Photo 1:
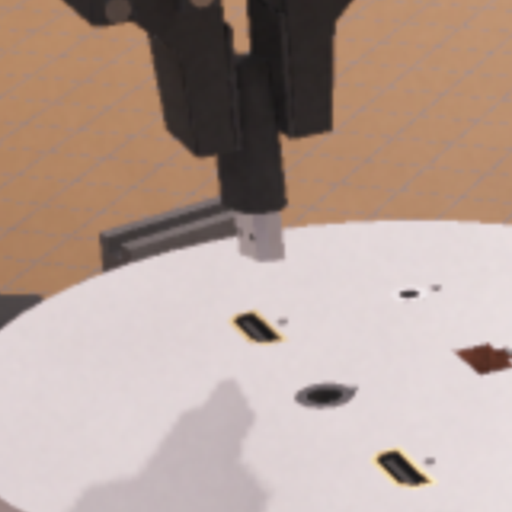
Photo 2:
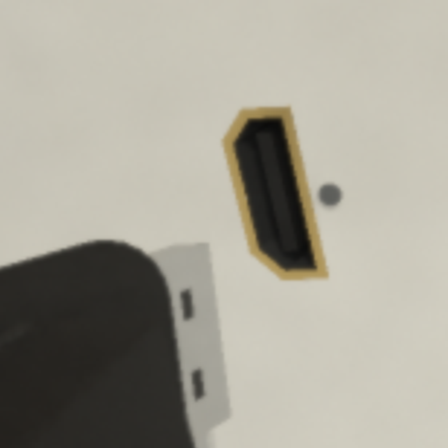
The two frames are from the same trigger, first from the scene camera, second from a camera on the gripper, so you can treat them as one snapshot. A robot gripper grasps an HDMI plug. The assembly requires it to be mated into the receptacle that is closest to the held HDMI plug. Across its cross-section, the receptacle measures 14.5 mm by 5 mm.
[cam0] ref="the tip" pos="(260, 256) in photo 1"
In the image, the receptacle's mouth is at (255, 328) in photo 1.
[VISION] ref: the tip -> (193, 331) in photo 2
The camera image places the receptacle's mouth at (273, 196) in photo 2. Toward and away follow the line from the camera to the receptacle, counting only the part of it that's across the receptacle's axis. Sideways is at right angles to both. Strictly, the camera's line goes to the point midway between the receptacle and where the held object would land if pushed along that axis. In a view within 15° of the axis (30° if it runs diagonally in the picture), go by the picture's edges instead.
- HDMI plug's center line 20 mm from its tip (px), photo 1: (247, 145)
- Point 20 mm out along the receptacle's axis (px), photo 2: (145, 288)
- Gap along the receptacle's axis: 16.0 mm
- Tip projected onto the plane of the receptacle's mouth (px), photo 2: (287, 252)
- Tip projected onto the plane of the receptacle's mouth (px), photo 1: (266, 339)
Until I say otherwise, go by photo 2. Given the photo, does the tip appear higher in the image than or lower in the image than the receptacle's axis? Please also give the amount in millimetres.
4.6 mm lower
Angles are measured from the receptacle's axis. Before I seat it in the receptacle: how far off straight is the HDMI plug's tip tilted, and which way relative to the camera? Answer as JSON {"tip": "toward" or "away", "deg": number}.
{"tip": "away", "deg": 8}
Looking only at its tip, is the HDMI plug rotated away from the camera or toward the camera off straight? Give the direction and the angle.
Away from the camera, 8°
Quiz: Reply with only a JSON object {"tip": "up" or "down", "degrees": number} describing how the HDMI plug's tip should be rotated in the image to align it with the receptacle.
{"tip": "up", "degrees": 9}
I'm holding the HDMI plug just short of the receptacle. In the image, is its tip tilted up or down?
Down
